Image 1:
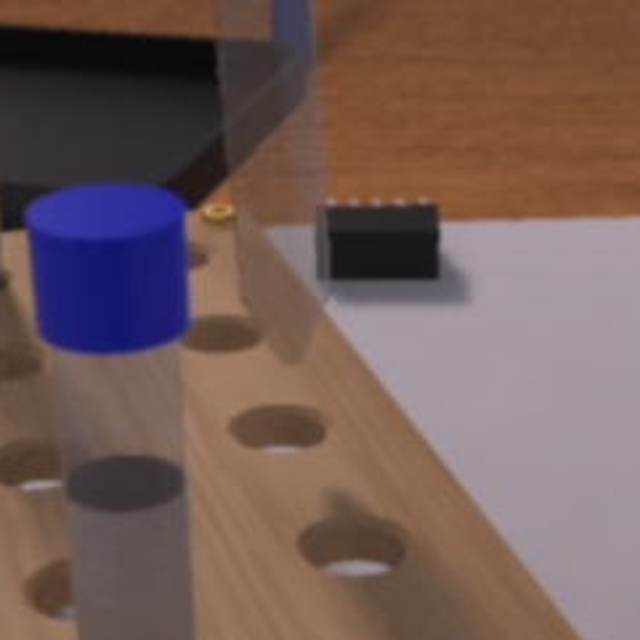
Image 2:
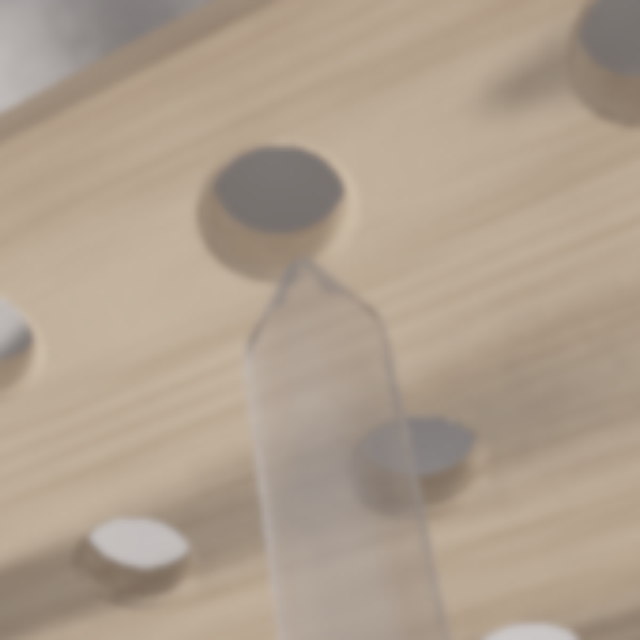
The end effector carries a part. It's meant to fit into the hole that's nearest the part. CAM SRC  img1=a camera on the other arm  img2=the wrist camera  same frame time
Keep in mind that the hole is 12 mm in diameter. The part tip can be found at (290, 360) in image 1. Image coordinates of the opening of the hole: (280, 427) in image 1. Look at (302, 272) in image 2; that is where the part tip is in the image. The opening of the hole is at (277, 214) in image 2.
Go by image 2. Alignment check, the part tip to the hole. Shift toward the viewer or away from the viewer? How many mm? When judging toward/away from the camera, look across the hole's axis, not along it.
Away, 2.1 mm
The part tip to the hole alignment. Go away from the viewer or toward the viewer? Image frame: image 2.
Away
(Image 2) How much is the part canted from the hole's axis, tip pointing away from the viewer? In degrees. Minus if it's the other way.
-0.7
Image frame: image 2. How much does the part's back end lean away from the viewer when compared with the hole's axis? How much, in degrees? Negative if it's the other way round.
0.7
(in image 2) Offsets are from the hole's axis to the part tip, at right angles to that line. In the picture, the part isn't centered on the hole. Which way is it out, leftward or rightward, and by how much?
Rightward, 2.5 mm
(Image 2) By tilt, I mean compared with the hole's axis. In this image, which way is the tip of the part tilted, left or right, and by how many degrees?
Left, 8.6 degrees
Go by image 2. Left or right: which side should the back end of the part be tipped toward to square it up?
Left
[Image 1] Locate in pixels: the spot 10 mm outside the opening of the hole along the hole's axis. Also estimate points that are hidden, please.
(279, 356)
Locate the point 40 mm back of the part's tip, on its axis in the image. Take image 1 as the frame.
(267, 59)
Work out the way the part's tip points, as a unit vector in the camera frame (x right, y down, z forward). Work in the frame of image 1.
[0.06, 0.77, 0.63]
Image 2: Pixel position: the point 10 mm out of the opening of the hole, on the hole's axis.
(270, 287)
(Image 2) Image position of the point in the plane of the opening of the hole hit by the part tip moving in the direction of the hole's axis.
(308, 193)
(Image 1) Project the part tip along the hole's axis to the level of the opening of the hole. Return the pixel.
(292, 437)
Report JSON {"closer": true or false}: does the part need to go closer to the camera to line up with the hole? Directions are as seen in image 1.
{"closer": false}
